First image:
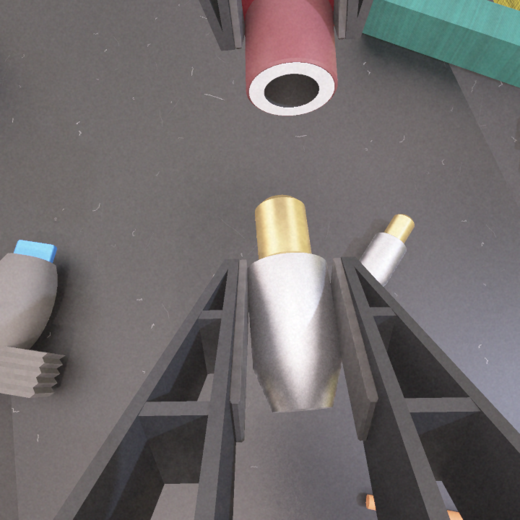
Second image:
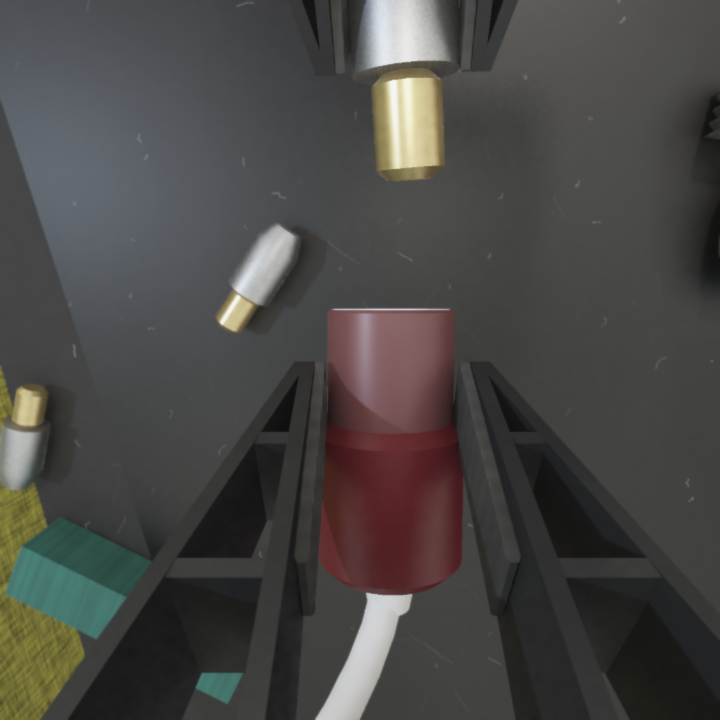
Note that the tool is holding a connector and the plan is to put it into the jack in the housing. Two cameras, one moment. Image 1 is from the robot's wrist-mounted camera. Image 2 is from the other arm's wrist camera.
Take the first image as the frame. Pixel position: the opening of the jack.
[291, 91]
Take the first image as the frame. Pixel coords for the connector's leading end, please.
[279, 204]
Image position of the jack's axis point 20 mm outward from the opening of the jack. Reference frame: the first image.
[295, 192]
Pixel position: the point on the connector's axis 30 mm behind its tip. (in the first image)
[296, 357]
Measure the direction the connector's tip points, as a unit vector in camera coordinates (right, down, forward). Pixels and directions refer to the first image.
[-0.08, -0.92, 0.39]
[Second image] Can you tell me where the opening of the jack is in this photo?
[390, 309]
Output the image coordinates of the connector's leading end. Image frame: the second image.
[411, 179]
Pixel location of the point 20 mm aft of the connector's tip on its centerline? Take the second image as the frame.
[403, 25]
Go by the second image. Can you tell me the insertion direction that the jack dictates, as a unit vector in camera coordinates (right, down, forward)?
[0.00, 1.00, 0.10]
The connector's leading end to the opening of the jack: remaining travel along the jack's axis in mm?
18.9 mm
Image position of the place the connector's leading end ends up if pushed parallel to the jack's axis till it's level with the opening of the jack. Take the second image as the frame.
[409, 309]
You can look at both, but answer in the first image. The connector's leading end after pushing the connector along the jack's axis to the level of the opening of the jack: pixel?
[276, 117]
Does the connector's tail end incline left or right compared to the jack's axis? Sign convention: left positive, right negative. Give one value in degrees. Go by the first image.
-4
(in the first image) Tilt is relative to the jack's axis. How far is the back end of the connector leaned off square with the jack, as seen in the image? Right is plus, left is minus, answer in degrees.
4°
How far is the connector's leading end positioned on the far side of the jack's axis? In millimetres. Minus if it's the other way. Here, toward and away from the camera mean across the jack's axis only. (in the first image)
8.6
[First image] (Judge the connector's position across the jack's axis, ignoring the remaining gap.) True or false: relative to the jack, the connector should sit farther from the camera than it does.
False
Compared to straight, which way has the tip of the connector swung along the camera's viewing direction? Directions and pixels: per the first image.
Away from the camera
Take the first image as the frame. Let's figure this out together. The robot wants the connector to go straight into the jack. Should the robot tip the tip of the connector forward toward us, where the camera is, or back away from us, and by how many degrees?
Forward toward us, 11 degrees.
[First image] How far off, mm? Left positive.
3.2 mm
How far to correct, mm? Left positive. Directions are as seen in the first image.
-3.2 mm
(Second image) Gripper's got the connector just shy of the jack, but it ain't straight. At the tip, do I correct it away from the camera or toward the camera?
Toward
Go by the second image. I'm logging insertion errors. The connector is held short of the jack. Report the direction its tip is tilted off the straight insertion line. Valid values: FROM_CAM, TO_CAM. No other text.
FROM_CAM
